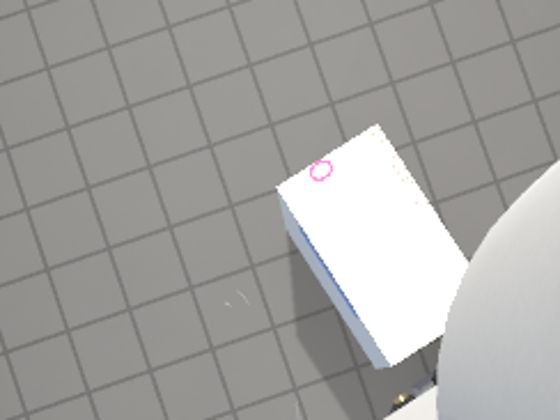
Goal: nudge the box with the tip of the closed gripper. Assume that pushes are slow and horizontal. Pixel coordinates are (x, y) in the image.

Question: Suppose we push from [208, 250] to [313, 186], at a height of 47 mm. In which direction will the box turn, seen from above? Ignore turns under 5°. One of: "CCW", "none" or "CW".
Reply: CW
